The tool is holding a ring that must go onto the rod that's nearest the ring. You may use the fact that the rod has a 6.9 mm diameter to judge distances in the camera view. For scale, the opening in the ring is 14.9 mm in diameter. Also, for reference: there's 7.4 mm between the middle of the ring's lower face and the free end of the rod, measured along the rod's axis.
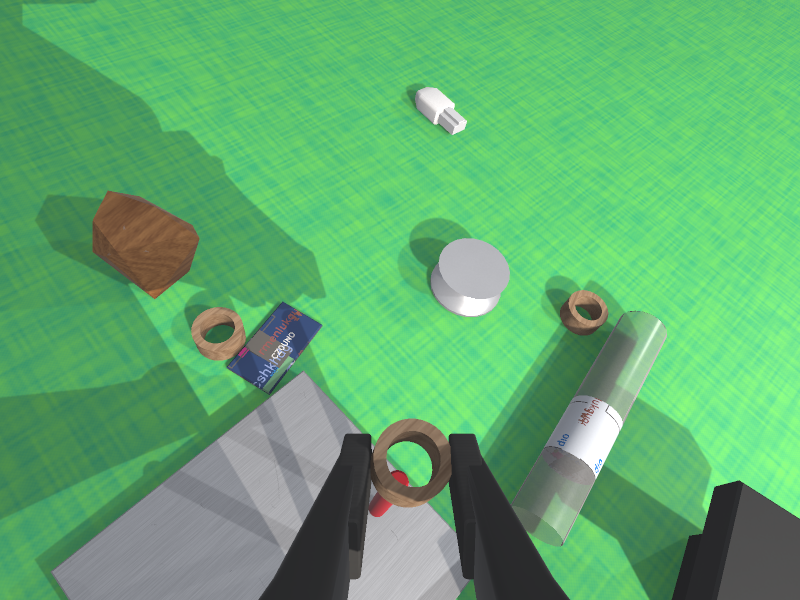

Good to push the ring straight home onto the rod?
Yes. It's lined up and straight, so slide it straight on.

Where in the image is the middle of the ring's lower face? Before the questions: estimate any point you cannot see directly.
(407, 467)

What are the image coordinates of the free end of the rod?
(397, 481)

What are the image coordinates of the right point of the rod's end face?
(406, 481)

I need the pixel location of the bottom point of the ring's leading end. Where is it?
(407, 507)

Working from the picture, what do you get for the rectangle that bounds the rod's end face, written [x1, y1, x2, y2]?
[389, 472, 406, 490]

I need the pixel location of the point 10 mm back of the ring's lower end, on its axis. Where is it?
(413, 459)

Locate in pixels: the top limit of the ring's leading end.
(406, 429)

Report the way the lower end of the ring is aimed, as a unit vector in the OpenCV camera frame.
[-0.16, 0.50, 0.85]

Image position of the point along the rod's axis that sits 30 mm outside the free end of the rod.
(415, 458)

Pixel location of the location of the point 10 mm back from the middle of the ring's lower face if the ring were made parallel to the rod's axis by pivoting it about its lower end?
(413, 459)

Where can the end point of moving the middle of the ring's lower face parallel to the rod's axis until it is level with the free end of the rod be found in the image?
(403, 472)

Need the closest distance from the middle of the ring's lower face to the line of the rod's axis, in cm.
0.31 cm
